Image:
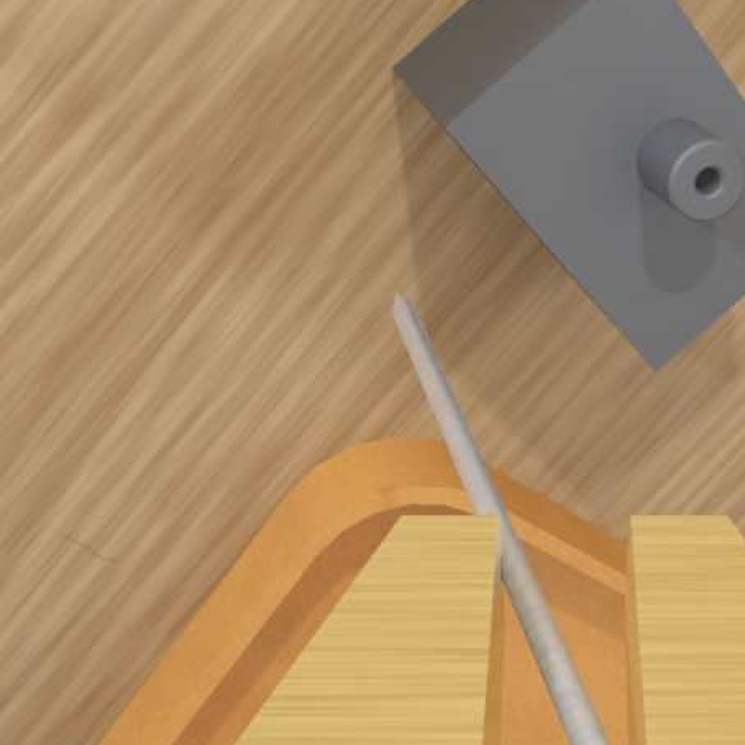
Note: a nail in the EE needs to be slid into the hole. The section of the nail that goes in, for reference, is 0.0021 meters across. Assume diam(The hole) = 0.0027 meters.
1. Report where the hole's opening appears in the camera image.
(709, 182)
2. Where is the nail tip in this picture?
(396, 294)
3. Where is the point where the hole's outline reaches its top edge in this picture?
(710, 169)
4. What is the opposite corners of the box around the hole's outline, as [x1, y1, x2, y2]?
[697, 169, 722, 195]
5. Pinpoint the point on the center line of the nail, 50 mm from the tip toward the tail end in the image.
(563, 682)
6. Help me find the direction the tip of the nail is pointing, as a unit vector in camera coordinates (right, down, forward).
[-0.31, -0.49, 0.81]
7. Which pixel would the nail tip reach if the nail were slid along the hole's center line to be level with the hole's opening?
(392, 285)
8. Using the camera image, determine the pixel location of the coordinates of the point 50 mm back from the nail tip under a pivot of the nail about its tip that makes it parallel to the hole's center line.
(560, 612)
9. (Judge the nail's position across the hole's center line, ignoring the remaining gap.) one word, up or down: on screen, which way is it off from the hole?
down
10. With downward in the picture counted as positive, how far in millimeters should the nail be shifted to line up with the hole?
-7 mm
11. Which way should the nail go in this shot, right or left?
It should go right.
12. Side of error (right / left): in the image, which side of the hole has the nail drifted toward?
Left
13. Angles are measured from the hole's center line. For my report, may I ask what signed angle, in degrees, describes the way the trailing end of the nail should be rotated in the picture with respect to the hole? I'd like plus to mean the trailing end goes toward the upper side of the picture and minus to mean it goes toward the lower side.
+6.1°
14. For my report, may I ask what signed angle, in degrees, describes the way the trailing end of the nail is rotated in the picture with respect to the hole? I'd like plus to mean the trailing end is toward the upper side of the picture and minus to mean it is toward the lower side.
-6.1°
